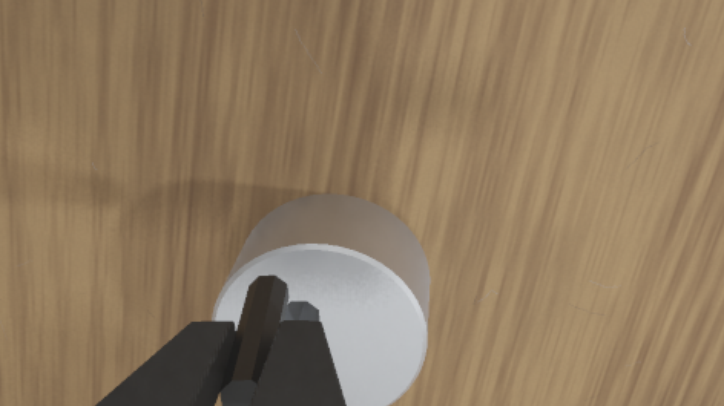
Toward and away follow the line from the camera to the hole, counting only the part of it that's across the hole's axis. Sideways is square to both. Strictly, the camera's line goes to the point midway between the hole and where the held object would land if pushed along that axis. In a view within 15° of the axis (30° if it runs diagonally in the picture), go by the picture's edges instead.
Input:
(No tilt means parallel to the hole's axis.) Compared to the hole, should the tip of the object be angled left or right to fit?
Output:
Right.
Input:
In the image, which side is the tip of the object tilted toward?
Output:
Left
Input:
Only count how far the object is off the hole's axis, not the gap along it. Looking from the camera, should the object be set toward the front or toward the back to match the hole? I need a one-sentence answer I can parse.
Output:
It should be set toward the back.
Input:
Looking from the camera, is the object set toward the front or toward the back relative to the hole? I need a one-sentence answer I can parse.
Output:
It is set toward the front.
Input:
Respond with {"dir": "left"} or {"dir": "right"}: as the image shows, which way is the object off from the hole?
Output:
{"dir": "left"}
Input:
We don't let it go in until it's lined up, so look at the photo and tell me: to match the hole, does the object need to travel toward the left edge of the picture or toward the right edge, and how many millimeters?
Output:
Toward the right edge, 8.3 mm
